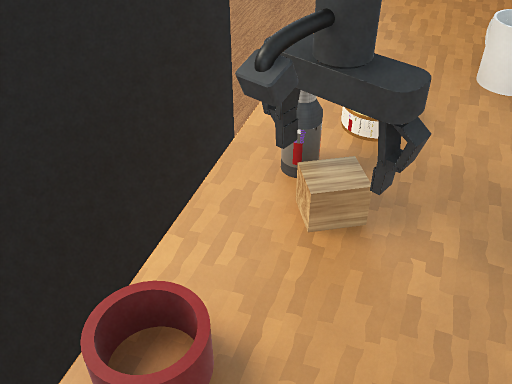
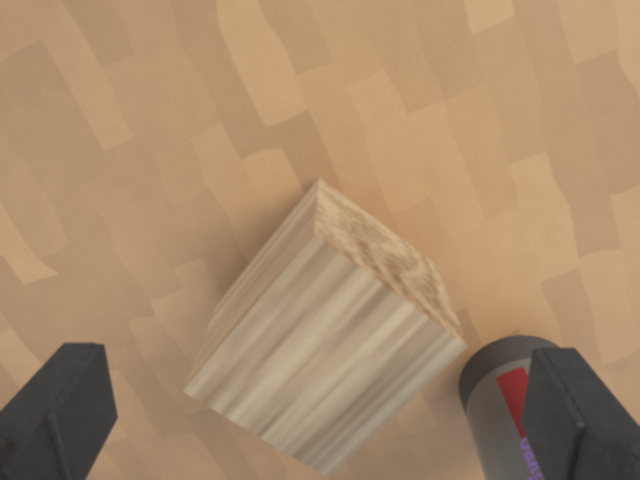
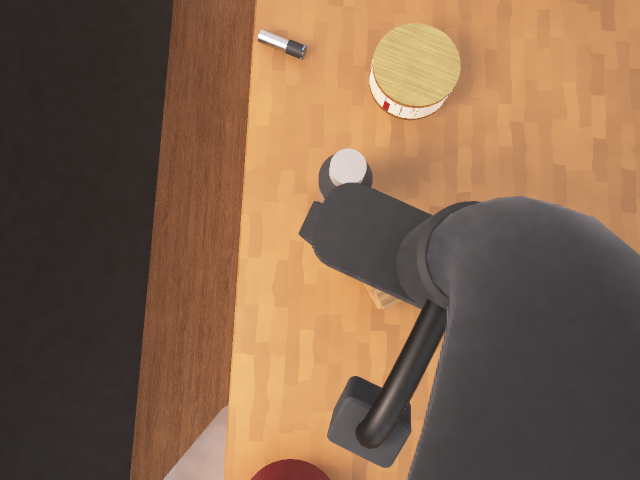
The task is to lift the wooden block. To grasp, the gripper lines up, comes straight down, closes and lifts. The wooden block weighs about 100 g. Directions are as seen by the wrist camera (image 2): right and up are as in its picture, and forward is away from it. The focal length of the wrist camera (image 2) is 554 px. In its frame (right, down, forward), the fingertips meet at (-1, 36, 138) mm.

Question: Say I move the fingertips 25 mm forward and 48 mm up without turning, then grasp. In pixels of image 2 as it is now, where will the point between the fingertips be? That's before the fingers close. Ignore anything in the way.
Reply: (316, 200)

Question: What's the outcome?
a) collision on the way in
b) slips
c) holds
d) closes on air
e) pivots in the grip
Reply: b

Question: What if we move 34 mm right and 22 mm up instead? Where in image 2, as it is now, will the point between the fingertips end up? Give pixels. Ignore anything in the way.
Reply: (454, 295)

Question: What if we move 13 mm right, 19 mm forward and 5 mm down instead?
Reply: (361, 385)

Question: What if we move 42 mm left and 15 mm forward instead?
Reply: (165, 368)

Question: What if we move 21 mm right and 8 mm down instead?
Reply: (401, 415)
